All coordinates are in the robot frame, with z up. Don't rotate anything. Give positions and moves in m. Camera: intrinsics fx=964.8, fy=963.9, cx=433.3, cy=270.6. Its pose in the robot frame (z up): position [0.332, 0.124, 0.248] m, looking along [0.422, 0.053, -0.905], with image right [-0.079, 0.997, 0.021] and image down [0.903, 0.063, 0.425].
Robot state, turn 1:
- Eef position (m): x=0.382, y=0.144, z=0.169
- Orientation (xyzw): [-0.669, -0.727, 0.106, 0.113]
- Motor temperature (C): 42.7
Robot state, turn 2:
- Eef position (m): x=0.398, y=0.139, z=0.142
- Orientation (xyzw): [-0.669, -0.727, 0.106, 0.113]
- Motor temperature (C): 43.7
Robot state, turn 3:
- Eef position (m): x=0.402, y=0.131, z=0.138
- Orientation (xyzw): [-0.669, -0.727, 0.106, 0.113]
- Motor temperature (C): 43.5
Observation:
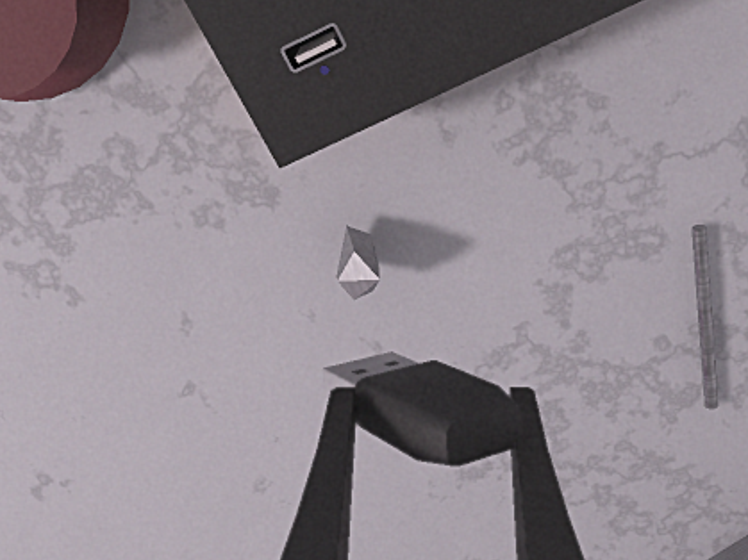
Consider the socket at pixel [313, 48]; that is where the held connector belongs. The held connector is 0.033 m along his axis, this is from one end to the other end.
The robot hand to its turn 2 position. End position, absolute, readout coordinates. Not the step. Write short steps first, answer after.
Now at x=0.402, y=0.131, z=0.138
Move by x=-0.004, y=0.008, z=0.004
x: 0.402 - 0.004 = 0.398
y: 0.131 + 0.008 = 0.139
z: 0.138 + 0.004 = 0.142
=> x=0.398, y=0.139, z=0.142

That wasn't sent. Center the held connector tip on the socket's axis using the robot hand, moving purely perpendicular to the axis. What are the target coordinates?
x=0.373, y=0.115, z=0.138
